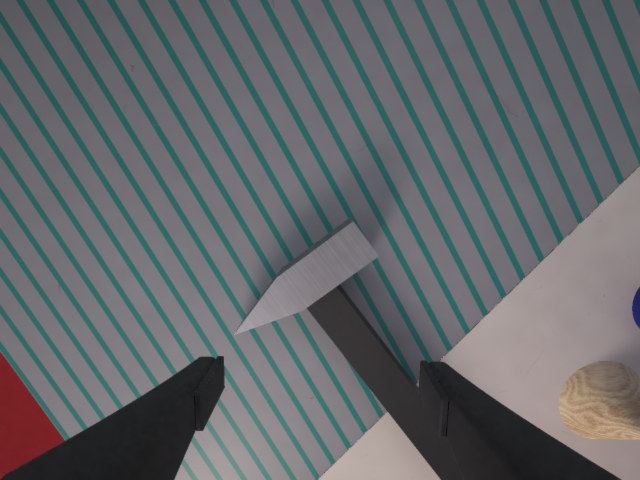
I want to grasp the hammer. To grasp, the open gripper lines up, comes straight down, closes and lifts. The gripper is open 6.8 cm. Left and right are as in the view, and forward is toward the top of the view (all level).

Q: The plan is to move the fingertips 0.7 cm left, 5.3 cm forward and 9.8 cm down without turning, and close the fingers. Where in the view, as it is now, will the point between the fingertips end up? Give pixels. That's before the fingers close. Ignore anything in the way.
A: (311, 206)

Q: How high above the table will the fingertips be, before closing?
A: 0.5 cm

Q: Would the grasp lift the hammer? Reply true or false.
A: false
